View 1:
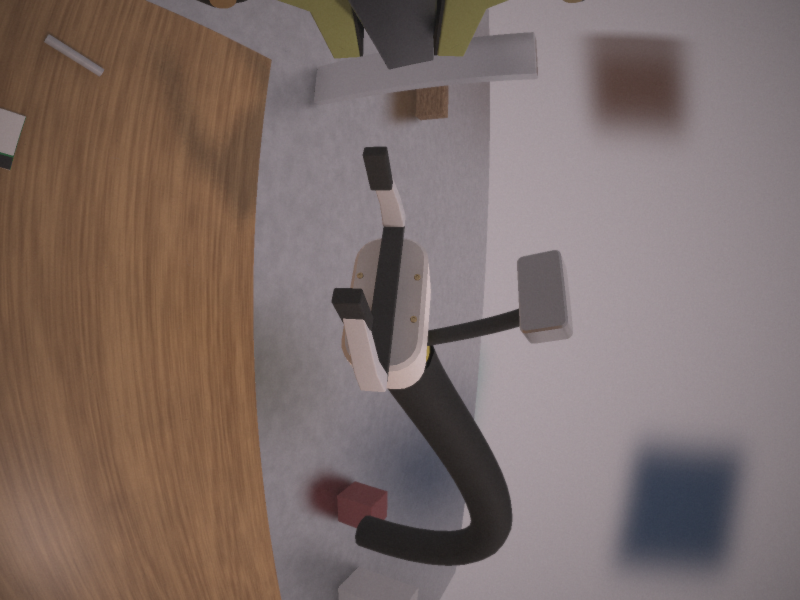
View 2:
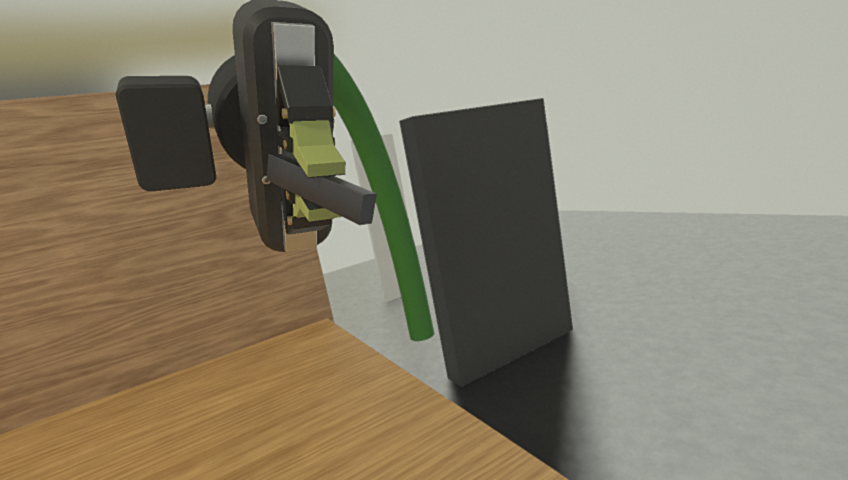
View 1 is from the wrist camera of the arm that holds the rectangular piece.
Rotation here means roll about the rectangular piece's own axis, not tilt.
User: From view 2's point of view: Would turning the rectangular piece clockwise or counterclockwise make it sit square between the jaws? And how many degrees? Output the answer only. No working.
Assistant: counterclockwise, 11.8 deg

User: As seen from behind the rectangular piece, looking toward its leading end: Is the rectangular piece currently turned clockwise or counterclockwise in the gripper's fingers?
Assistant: counterclockwise

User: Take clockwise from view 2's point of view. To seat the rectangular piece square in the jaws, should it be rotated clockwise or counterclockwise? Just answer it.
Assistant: counterclockwise
